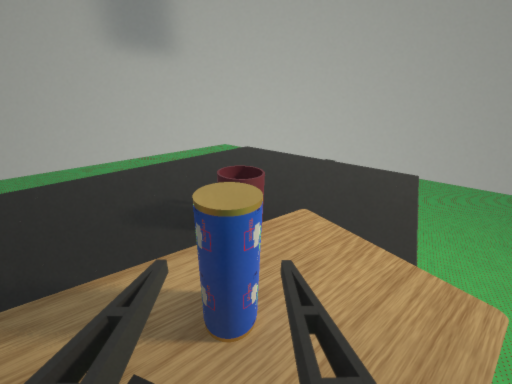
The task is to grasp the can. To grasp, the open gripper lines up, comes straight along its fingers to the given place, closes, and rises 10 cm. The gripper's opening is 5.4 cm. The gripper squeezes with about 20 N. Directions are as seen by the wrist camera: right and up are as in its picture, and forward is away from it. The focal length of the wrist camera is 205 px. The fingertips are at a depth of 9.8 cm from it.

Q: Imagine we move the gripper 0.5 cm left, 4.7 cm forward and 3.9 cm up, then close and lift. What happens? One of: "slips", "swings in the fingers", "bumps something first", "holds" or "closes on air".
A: closes on air

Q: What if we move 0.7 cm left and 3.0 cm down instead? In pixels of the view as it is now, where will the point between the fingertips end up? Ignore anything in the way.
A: [211, 328]

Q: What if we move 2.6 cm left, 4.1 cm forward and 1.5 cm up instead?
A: [196, 222]
